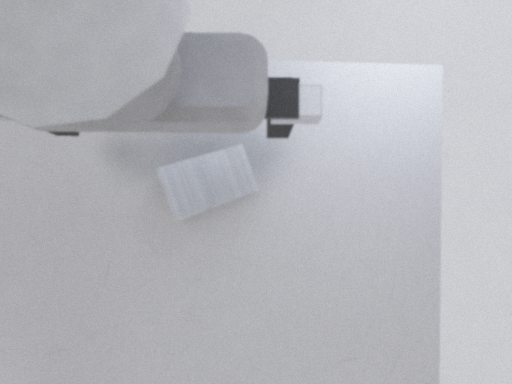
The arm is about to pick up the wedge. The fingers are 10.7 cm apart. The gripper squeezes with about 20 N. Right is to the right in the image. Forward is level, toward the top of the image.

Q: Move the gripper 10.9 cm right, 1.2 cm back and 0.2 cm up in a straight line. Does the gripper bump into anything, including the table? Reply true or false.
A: false
